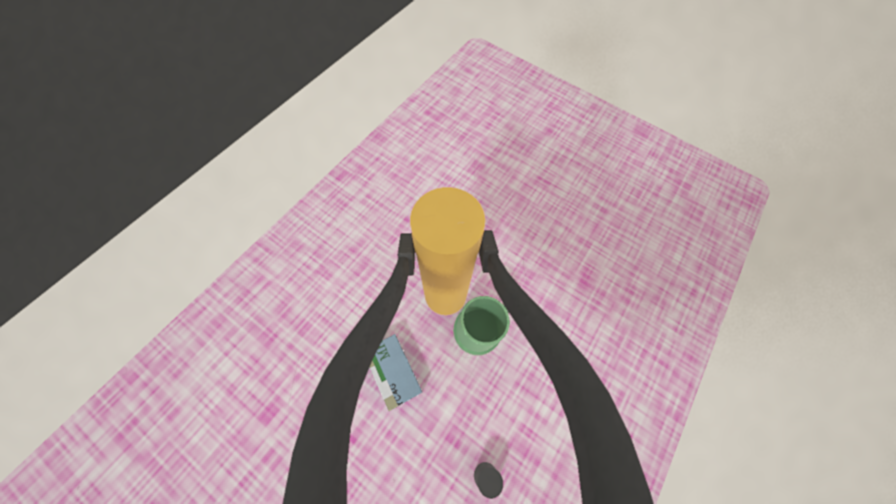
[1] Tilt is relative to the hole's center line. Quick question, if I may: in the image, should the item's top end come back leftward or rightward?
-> It should come back 2.3° rightward.

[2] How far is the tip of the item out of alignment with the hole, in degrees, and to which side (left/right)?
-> 2.3 degrees, right

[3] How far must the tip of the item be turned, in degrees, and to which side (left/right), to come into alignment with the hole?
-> 2.3 degrees, left

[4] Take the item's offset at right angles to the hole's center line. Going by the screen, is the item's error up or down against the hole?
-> The error is up on the screen.

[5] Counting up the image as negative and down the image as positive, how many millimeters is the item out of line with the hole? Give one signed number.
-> -17.0 mm

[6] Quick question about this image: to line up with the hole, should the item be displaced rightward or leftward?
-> It should be displaced rightward.

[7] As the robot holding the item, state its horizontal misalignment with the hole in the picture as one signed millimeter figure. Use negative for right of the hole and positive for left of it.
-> +26.4 mm

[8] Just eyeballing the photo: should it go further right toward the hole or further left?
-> It should go further right.
